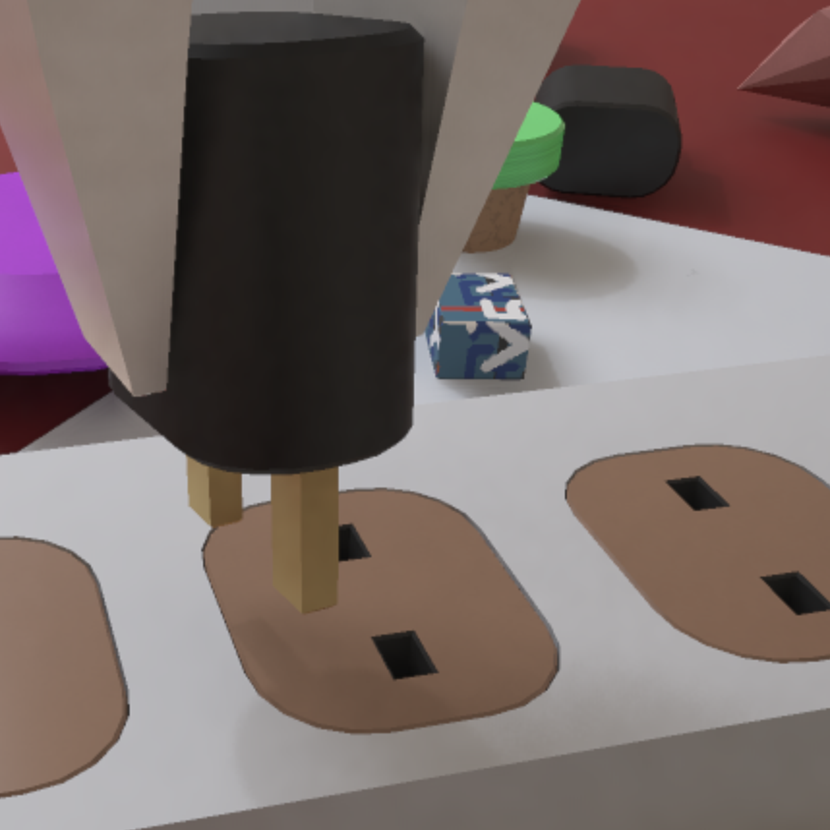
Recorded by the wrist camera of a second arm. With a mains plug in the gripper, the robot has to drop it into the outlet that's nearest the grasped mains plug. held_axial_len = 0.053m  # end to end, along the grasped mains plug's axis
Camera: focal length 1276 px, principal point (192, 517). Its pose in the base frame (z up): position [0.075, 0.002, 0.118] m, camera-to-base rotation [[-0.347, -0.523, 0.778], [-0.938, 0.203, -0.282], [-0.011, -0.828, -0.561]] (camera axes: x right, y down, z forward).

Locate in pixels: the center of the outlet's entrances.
(371, 595)
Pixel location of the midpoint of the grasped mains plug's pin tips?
(257, 555)
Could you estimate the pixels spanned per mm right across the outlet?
8.6
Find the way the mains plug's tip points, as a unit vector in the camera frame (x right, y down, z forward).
[0.05, 0.90, 0.43]
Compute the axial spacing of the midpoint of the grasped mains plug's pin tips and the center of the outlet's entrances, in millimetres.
11.6 mm
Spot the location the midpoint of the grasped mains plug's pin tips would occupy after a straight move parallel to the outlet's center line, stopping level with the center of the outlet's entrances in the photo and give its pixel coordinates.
(255, 638)
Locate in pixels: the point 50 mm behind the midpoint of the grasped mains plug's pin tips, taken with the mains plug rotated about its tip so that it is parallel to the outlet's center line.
(267, 81)
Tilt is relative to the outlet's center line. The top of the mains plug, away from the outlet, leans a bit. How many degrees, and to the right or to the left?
3° to the left
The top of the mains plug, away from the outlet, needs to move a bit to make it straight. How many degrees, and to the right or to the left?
3° to the right
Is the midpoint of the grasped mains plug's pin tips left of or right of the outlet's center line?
Left
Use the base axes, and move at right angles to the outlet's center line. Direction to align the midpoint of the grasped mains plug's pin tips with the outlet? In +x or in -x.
+x
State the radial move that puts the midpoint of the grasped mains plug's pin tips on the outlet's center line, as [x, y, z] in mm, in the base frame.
[2.5, -15.8, 0.0]
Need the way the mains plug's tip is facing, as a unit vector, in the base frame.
[-0.16, 0.02, -0.99]
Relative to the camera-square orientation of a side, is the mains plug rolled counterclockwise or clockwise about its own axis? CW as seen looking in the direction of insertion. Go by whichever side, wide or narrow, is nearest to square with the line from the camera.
Counterclockwise
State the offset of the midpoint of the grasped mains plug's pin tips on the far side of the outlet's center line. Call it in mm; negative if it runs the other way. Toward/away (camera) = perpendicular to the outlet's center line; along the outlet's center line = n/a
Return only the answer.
-9.4
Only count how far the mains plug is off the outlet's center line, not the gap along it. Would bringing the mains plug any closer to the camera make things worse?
Yes
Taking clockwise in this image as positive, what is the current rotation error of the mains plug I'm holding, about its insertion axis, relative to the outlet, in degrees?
-11°
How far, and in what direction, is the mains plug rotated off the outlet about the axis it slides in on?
11 degrees counterclockwise
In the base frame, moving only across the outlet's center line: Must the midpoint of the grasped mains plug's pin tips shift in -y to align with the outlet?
Yes
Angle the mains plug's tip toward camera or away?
away
